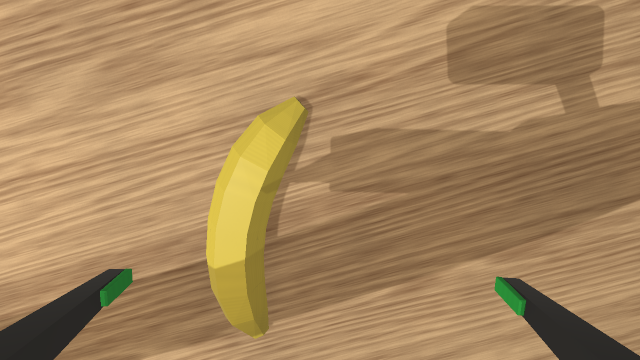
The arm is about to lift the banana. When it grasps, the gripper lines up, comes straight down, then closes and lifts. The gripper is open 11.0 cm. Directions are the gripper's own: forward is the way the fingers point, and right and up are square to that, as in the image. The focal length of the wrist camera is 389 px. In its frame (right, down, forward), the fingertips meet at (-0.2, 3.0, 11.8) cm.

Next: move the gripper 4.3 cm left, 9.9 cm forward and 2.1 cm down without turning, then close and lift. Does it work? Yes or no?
Yes

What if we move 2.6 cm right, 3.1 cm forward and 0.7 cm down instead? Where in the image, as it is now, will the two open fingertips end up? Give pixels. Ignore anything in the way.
(239, 258) and (523, 264)
